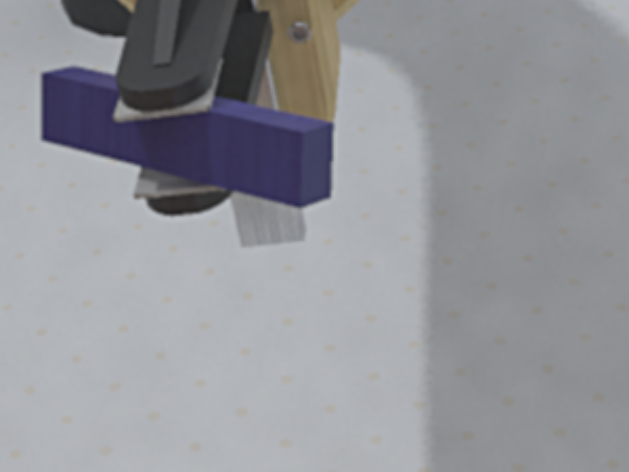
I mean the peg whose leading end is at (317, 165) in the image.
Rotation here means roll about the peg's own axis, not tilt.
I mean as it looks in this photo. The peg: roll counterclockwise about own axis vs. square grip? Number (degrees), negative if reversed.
-19
